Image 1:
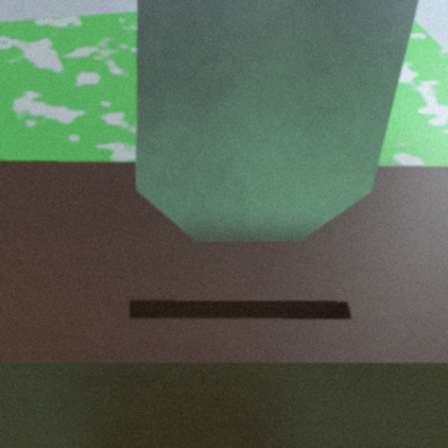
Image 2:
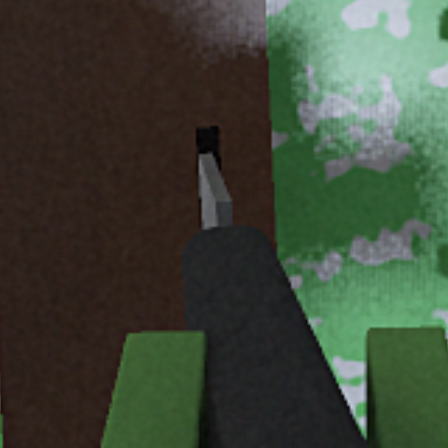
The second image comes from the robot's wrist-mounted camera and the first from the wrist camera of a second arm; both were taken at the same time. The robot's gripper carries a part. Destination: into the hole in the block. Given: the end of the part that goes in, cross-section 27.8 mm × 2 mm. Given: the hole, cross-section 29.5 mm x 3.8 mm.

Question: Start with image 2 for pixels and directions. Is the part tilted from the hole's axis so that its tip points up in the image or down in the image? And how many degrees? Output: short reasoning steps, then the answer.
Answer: Tip at (206, 232)
50 mm back along its center line: (235, 328)
If it were straight, that would be at (202, 331)
The difference has a component of 1.7 px up in the image
At about 8.04 px/mm, that's 1.7 / 8.04 = 0.2 mm
Its rear end leans asin(0.2 / 50) = 0° that way
Final answer: 0°
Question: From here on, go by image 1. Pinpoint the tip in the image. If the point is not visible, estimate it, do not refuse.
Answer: (247, 238)
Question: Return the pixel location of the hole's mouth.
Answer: (240, 309)
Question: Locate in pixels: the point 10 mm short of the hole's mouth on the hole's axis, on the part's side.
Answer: (247, 247)
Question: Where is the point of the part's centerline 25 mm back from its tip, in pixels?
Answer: (271, 49)
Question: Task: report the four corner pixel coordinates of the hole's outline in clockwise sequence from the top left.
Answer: (129, 300), (347, 301), (352, 319), (129, 318)
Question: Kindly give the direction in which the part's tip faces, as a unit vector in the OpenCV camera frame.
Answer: [-0.05, 0.61, 0.79]
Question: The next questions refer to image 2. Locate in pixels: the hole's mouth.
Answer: (211, 216)
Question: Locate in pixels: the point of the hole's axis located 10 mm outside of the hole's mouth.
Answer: (211, 230)
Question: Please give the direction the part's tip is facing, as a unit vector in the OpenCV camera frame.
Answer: [-0.16, -0.11, 0.98]
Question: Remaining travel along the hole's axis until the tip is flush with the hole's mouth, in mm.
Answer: 10.9 mm
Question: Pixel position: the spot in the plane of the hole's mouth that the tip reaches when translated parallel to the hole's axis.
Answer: (207, 216)
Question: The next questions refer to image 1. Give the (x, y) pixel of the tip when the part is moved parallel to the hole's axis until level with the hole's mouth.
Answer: (240, 306)
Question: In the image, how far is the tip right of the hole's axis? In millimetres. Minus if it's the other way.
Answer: -0.1
